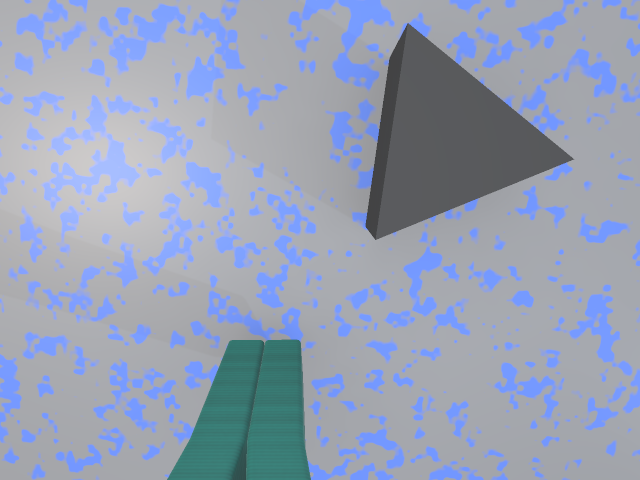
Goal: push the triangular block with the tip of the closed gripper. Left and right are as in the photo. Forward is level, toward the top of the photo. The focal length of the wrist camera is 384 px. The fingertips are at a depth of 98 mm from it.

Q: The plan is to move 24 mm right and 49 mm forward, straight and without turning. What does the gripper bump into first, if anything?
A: The triangular block

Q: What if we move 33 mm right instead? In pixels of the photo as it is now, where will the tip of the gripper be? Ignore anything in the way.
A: (398, 360)
